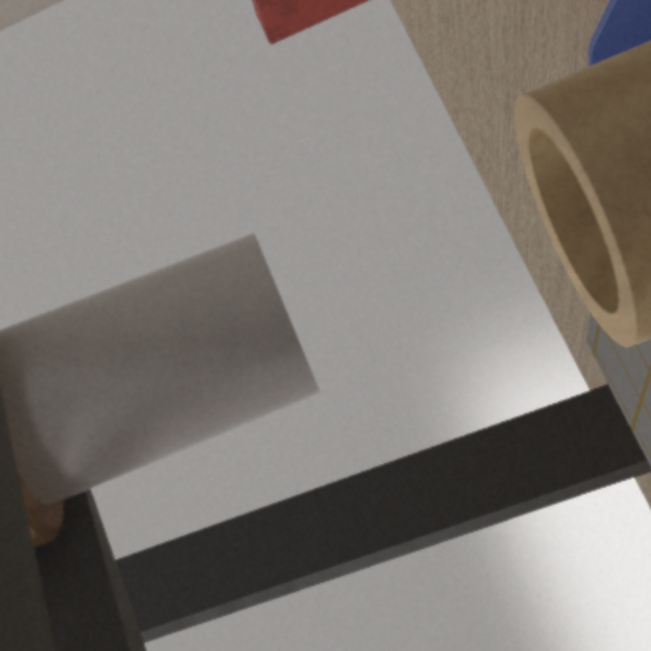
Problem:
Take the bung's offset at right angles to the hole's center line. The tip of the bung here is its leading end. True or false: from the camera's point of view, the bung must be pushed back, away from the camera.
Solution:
True
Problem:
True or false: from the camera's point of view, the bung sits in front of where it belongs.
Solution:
True
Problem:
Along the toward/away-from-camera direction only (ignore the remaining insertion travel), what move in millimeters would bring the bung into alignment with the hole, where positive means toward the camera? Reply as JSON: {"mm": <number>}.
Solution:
{"mm": -3.2}
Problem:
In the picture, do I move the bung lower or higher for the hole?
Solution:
Move it lower in the picture.
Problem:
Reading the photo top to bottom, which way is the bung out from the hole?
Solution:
Toward the top
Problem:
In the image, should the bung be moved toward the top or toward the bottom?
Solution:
Bottom
